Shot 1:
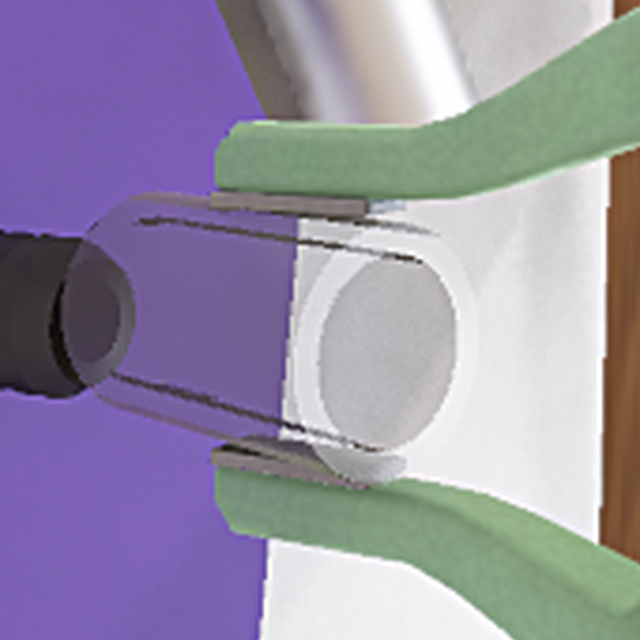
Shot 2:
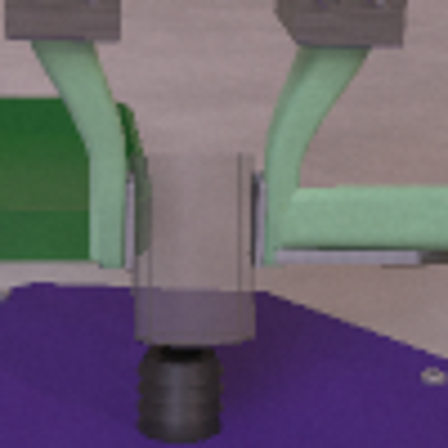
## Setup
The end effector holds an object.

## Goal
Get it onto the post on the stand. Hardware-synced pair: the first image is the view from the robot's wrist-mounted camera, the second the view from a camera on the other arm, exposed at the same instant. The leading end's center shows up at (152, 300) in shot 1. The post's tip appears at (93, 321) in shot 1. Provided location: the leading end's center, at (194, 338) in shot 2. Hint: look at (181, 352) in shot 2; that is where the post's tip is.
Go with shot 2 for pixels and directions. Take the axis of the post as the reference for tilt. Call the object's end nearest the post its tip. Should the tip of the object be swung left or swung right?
It should be swung left.
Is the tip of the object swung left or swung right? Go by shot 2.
It's swung right.
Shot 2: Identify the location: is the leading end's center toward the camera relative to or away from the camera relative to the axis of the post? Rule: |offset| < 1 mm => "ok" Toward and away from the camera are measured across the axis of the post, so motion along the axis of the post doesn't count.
Toward
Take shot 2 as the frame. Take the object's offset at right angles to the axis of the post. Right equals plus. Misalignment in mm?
2.1 mm
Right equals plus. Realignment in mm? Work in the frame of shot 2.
-2.1 mm
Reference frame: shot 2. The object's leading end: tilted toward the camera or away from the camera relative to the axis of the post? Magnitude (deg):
13.2 degrees toward
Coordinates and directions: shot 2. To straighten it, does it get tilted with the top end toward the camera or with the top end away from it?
Top toward
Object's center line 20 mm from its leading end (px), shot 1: (299, 332)
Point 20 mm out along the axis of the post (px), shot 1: (273, 345)
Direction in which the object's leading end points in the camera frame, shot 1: [-0.65, -0.01, 0.76]
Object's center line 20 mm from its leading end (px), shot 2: (193, 218)
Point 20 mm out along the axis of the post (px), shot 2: (184, 238)
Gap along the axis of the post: 3.8 mm
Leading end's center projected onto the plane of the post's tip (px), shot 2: (193, 359)
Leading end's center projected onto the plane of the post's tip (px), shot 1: (120, 297)
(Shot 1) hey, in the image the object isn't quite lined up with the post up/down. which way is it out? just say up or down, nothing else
up
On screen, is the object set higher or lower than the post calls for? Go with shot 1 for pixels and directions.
higher
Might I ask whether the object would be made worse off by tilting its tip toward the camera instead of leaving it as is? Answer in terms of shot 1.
No
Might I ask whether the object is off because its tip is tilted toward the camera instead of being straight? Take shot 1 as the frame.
No
